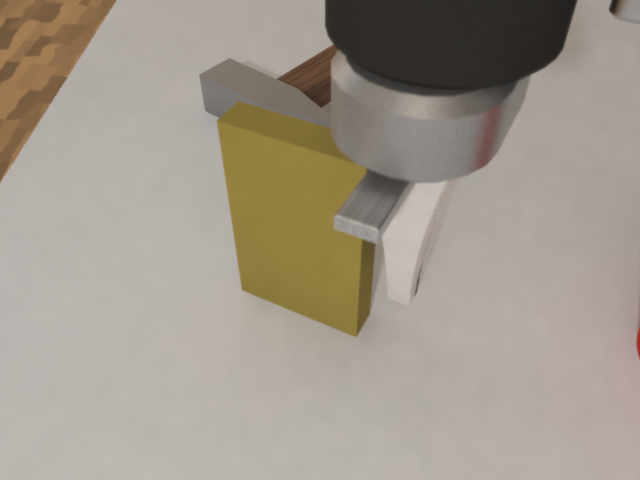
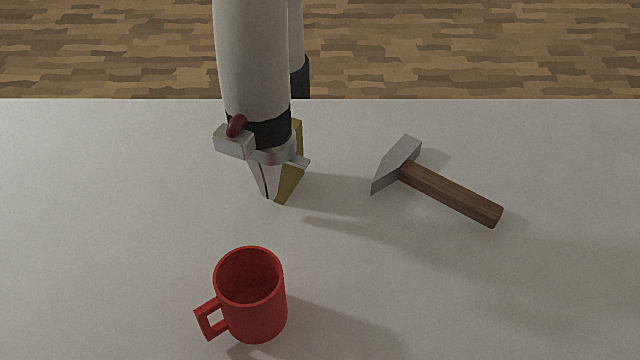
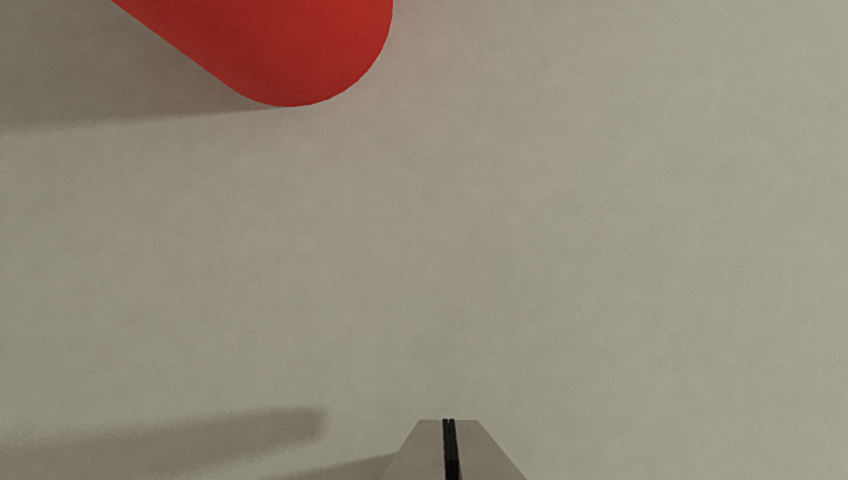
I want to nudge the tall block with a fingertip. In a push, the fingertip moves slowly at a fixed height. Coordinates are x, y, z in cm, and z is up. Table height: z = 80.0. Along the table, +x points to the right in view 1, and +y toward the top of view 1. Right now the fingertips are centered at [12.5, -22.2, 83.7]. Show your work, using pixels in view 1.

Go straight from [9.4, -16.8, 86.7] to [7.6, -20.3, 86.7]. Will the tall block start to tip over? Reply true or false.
Center of mass: [301, 228]
Path: [334, 166] to [294, 215]
The push is 6.7 cm up, and the edge of the base is 0.8 cm past the center of mass.
Tipping takes table friction over about 0.1, and most tables have more.
Answer: true
